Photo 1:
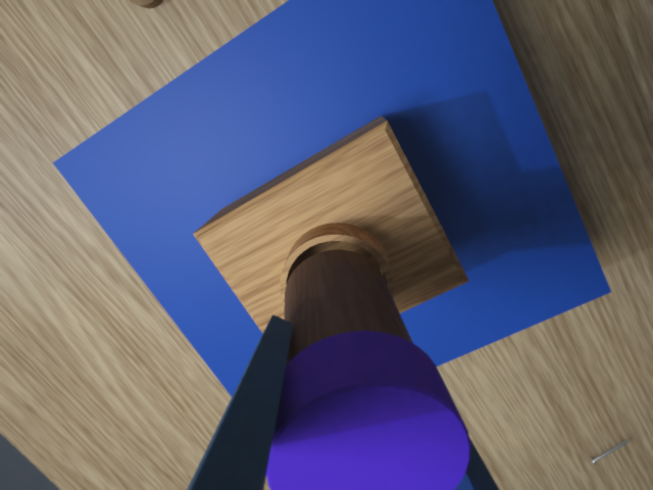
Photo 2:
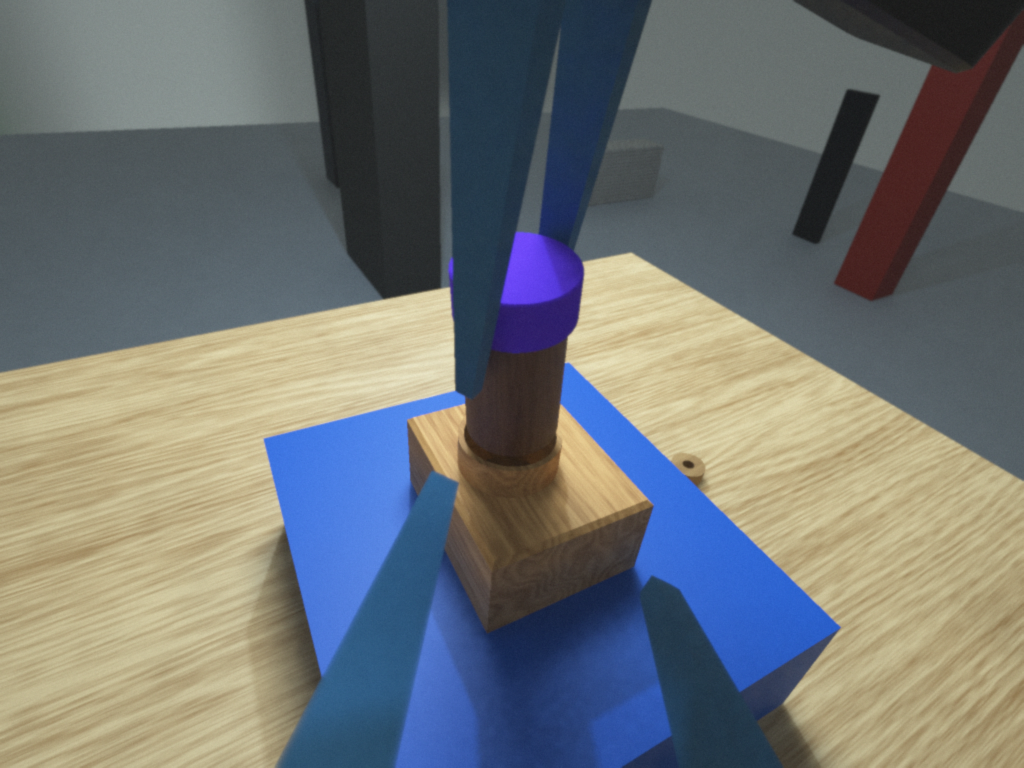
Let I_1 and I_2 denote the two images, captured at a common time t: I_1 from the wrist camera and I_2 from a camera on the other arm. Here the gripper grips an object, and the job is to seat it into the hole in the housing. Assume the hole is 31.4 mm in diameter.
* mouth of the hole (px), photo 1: [336, 288]
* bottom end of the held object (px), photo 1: [335, 296]
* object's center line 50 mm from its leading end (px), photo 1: [361, 426]
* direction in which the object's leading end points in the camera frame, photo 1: [-0.08, -0.37, 0.92]
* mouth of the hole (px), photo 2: [510, 433]
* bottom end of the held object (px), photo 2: [512, 420]
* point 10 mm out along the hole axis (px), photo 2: [512, 410]
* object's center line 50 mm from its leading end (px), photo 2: [515, 294]
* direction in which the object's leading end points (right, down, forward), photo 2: [-0.02, 0.72, 0.70]
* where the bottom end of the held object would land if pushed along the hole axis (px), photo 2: [510, 433]
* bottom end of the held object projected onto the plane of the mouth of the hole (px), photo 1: [336, 288]
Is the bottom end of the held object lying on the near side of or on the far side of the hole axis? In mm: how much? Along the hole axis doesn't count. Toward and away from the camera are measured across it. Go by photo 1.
0 mm
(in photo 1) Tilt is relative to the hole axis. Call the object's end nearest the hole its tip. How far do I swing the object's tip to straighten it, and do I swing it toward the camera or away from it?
2°, away from the camera
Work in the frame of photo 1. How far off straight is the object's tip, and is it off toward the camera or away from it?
2°, toward the camera
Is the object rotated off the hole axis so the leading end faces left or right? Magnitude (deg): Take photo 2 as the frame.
right, 2°
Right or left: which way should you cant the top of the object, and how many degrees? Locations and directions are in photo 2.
Right, 2 degrees
